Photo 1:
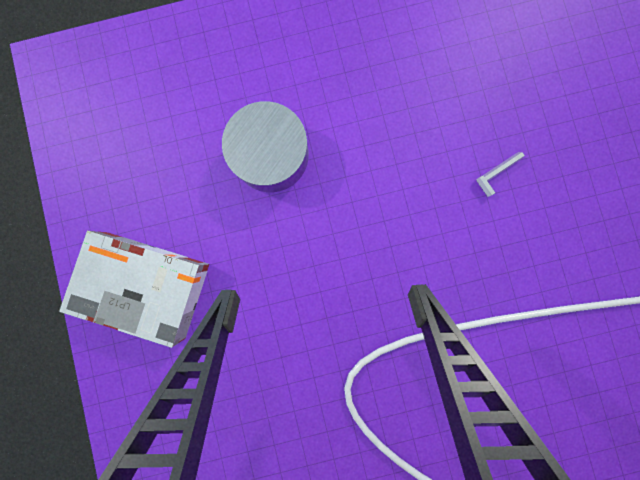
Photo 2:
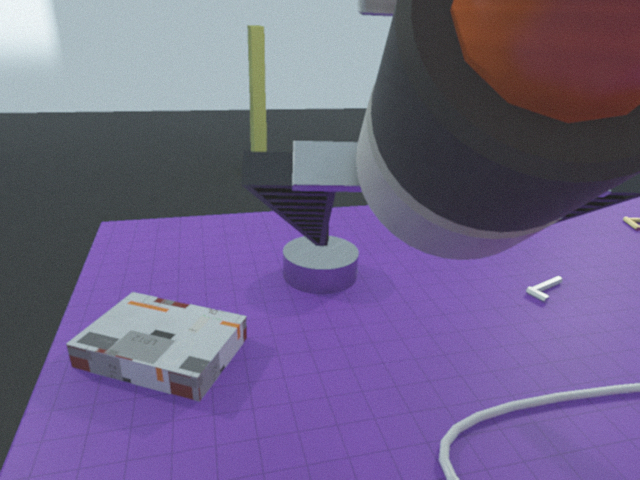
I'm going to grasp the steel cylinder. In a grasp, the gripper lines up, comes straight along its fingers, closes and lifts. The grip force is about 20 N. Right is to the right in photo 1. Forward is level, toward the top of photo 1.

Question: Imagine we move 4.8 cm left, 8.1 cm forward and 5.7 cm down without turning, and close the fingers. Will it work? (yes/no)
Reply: no

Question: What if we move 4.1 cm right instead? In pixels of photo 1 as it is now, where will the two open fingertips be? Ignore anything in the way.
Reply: (321, 294) and (493, 289)

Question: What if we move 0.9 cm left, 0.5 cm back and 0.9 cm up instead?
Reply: (212, 309) and (396, 304)

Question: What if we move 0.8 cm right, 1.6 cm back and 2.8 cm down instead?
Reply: (266, 312) and (406, 308)

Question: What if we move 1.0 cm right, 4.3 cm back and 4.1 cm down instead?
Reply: (274, 349) and (403, 346)

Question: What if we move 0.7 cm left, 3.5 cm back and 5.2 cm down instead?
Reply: (253, 330) and (373, 327)

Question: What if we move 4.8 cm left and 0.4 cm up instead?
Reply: (135, 295) and (310, 290)

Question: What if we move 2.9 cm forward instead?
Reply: (239, 236) and (408, 231)

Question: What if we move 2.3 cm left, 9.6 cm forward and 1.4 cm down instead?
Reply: (208, 119) and (356, 114)
